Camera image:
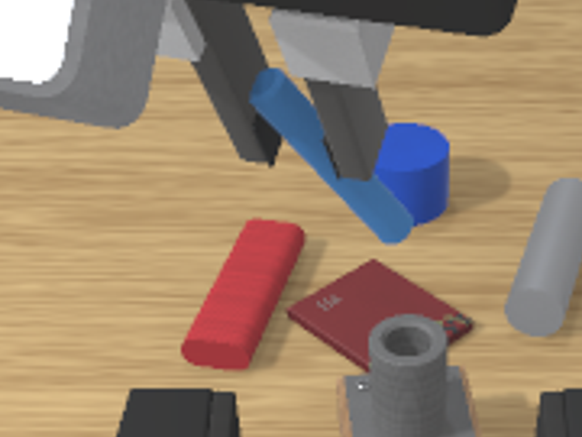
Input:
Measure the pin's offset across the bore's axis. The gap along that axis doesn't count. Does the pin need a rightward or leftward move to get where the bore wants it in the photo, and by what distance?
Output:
Rightward, 2.0 mm
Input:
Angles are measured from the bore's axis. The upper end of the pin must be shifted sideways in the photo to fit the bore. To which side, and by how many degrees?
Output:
Right, 30°
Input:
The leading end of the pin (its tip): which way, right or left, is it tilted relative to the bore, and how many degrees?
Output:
Right, 30°
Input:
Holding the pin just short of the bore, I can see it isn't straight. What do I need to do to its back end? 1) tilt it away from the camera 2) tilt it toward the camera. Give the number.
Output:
1
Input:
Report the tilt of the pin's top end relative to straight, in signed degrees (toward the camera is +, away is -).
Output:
+15°
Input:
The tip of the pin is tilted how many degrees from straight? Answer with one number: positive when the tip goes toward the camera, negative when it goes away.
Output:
-15°
